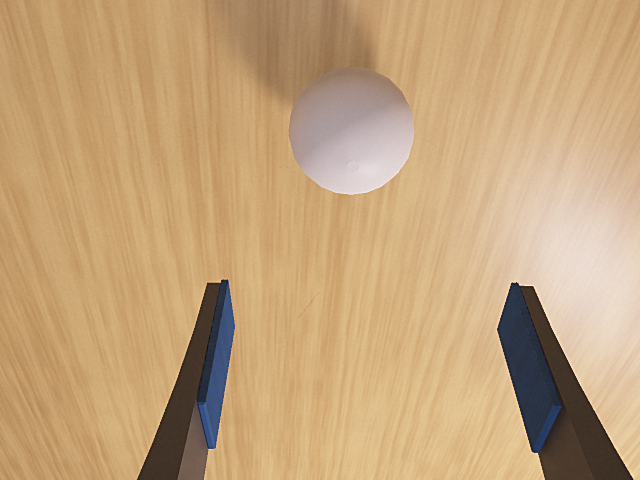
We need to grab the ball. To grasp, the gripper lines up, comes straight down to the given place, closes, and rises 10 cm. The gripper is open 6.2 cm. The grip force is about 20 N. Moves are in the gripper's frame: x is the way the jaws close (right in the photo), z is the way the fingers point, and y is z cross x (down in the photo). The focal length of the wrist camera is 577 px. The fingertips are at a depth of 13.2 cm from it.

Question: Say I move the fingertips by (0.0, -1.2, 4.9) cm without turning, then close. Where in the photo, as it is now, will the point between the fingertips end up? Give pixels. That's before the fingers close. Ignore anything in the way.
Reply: (362, 145)

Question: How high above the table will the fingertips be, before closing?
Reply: 3.1 cm

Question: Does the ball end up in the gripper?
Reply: No

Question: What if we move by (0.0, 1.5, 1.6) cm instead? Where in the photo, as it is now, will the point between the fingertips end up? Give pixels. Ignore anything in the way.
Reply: (360, 297)

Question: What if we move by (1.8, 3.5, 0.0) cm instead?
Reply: (427, 394)

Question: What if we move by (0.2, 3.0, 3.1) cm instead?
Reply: (362, 297)

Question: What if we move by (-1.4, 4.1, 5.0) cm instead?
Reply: (312, 277)
